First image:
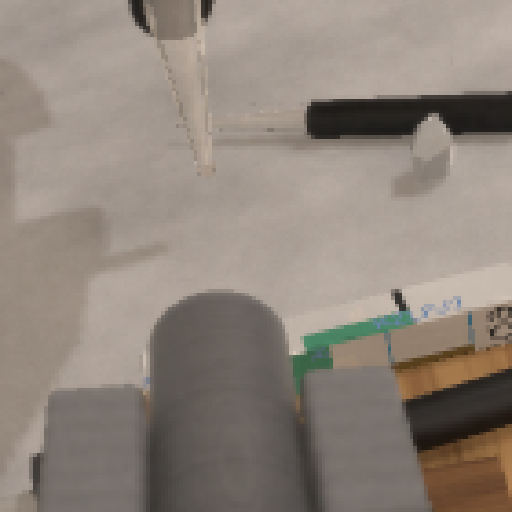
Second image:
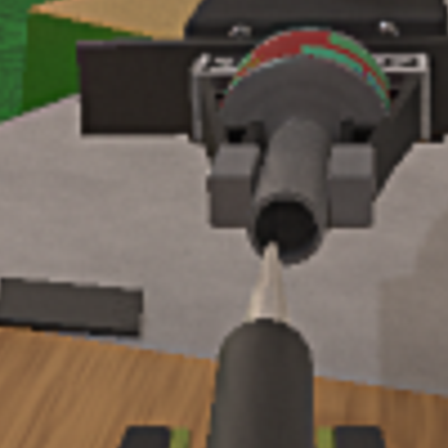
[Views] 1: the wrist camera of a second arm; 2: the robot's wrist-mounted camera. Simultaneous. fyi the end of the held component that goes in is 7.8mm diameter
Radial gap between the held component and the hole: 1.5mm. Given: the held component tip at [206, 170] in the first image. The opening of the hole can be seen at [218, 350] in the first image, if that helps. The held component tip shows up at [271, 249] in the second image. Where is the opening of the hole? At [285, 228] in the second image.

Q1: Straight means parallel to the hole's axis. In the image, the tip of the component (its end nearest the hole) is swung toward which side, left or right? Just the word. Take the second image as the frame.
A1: left
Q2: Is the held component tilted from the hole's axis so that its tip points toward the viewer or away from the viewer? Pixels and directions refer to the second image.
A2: away
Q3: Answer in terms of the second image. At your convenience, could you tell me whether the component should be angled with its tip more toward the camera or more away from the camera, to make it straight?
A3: Toward
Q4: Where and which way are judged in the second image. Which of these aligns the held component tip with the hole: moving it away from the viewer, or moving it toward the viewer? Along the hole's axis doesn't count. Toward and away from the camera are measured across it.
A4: away
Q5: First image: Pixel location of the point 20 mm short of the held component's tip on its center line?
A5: [189, 88]
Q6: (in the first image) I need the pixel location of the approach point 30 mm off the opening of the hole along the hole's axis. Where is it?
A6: [206, 198]
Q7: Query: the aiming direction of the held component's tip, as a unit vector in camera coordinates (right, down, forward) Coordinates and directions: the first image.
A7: [0.13, 0.65, -0.75]
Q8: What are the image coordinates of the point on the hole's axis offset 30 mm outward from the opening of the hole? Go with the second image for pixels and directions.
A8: [272, 293]
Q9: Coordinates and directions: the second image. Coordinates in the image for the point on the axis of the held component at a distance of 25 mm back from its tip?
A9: [268, 303]
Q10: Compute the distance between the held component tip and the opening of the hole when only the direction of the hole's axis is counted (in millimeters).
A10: 25.8
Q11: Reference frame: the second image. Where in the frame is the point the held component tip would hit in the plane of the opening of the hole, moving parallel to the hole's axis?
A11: [283, 197]
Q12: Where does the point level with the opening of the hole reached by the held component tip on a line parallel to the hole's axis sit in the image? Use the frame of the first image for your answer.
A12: [217, 300]
